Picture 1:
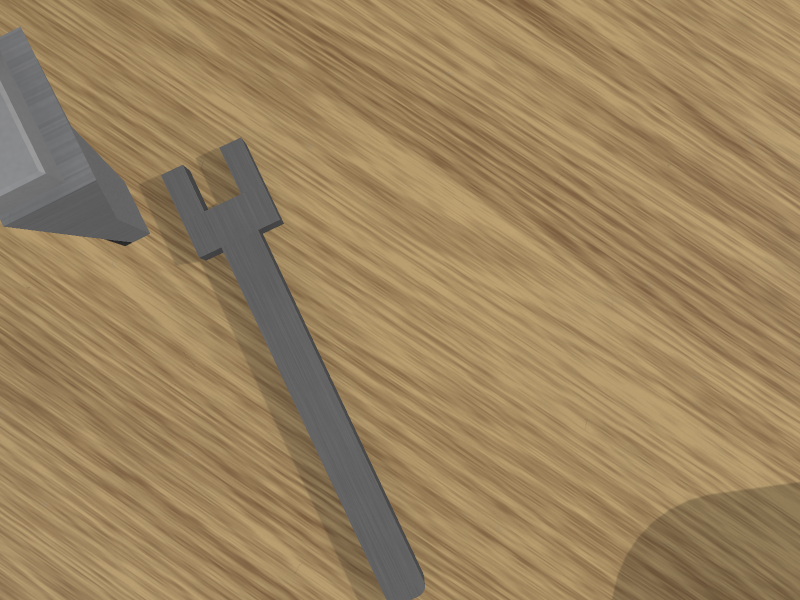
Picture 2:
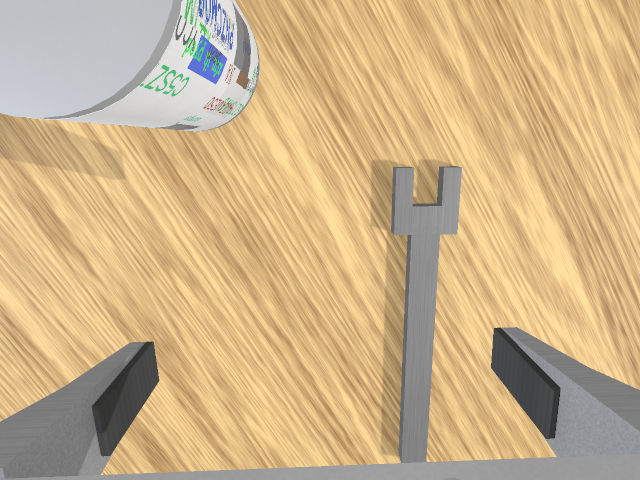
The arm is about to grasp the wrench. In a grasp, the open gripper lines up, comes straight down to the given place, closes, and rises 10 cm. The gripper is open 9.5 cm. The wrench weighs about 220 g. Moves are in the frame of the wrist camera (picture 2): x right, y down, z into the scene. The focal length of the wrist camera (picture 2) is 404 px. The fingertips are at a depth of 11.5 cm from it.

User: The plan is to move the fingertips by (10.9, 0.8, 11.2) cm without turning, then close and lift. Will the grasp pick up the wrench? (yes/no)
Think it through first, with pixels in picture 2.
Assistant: Open fingertips: (432, 315) and (601, 309)
Their height above the table: 0.5 cm
Way in: a finger hits the wrench at (433, 308).
Answer: no
